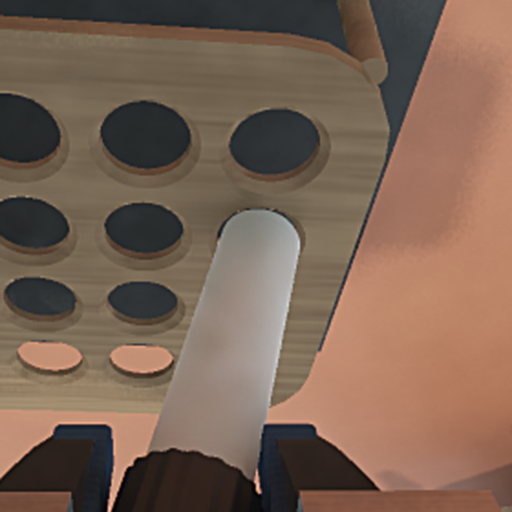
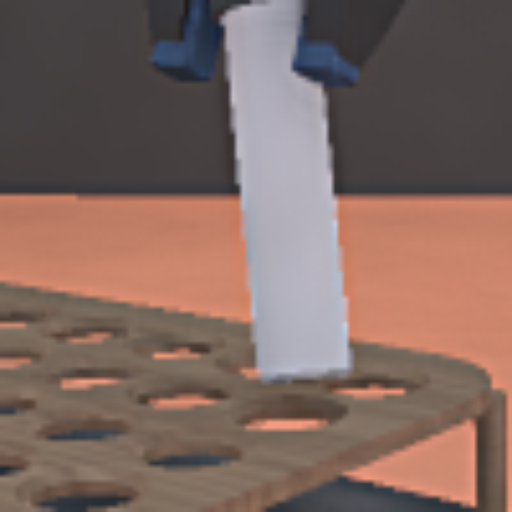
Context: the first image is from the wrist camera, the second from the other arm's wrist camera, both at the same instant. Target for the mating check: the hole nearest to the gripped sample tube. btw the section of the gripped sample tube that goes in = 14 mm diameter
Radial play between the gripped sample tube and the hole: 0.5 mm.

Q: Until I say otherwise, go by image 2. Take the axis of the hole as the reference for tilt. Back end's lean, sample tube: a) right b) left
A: b
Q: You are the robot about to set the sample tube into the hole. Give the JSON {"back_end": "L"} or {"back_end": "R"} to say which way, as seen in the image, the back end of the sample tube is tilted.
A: {"back_end": "L"}
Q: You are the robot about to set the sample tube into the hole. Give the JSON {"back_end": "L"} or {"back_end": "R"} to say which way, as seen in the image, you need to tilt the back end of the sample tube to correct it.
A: {"back_end": "R"}
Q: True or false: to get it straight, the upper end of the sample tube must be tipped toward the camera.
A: True
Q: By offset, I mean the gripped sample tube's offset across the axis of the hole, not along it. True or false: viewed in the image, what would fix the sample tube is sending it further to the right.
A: False
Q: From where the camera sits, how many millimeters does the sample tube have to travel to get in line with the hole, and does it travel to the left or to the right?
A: 2.9 mm, to the left
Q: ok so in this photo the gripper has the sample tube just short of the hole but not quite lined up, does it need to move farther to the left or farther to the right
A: farther to the left
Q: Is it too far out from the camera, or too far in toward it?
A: Too far out from the camera, 3.8 mm.
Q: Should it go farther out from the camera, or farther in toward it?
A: Farther in toward the camera, 3.8 mm.
